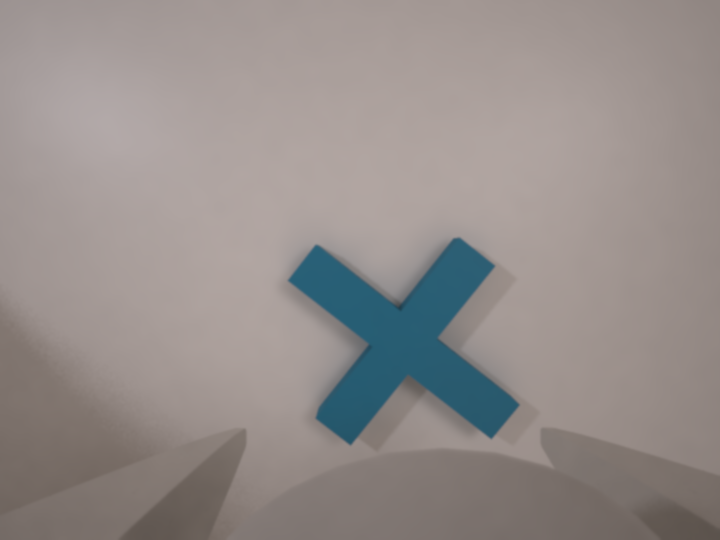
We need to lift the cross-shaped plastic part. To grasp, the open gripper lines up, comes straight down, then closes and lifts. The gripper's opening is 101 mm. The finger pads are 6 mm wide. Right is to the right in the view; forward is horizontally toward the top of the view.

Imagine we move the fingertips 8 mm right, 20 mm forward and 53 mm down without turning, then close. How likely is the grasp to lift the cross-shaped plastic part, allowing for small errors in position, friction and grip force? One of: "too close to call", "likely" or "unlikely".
too close to call

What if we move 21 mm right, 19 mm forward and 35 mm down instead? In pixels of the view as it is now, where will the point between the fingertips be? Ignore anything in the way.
[435, 354]

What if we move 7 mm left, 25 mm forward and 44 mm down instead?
[369, 335]
